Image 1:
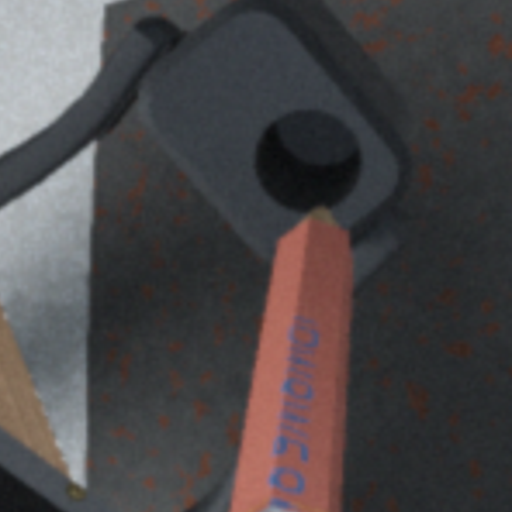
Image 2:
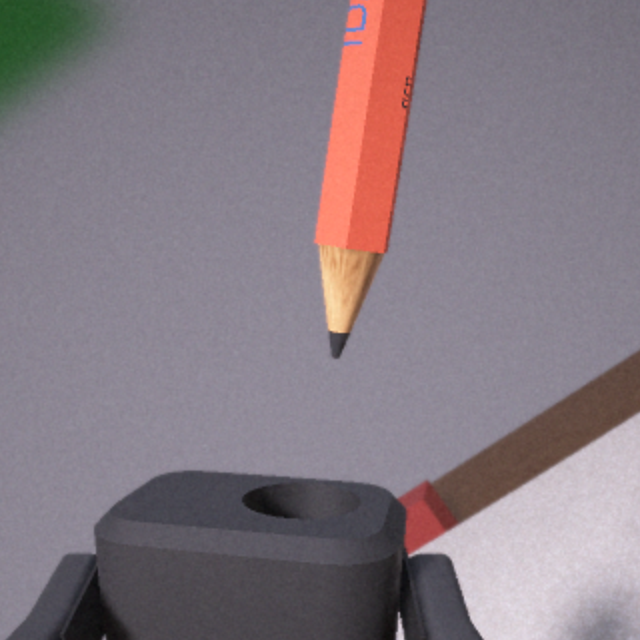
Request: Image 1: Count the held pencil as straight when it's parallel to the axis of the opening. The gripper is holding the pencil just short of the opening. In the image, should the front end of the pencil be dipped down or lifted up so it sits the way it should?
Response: down
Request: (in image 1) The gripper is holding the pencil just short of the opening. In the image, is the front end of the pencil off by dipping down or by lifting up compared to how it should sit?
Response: up
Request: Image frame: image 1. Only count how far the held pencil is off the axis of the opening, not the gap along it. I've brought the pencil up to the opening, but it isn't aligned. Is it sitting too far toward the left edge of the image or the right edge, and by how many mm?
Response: The right edge, 3 mm
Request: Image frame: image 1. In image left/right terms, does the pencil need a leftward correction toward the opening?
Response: Yes
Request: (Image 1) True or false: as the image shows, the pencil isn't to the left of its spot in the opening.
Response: True
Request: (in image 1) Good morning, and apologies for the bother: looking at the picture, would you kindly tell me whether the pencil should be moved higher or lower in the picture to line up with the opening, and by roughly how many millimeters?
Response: Higher, by 3 mm
